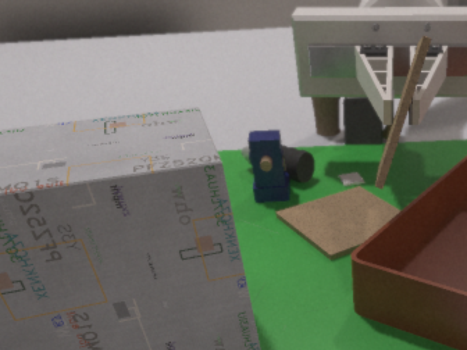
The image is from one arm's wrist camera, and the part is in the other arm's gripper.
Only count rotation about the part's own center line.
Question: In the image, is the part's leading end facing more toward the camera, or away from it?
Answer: toward
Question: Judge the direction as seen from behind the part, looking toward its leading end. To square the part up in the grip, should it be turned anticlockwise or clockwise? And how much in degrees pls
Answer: clockwise, 18.7°
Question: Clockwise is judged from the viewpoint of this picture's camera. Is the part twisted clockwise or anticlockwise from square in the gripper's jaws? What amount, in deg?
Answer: clockwise, 18.7°
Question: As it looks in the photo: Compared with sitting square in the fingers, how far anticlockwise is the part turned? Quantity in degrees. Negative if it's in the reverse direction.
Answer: -18.7
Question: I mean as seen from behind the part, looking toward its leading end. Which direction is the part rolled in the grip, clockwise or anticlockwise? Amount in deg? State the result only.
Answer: anticlockwise, 18.7°
